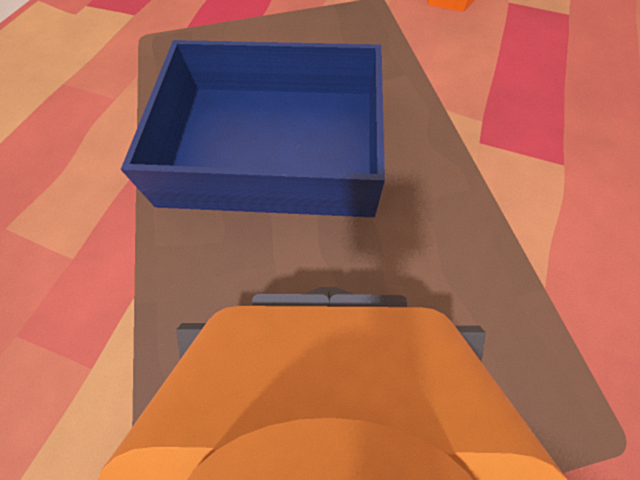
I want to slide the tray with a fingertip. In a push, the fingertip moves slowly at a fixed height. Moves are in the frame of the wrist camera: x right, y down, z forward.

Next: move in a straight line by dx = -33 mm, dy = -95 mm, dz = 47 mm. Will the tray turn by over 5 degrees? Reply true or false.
false

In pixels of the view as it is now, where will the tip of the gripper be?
[278, 146]

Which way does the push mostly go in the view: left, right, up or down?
up
